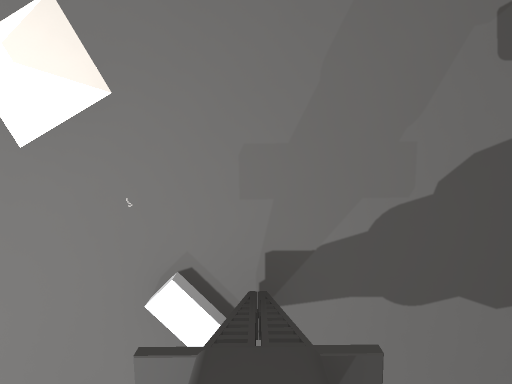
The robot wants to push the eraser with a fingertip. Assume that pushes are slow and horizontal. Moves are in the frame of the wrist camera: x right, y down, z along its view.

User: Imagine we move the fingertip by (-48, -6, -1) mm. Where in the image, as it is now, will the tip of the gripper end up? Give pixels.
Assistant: (167, 292)

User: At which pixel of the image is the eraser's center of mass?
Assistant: (196, 321)

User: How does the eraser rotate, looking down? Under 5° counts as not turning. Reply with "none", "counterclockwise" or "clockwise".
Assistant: counterclockwise
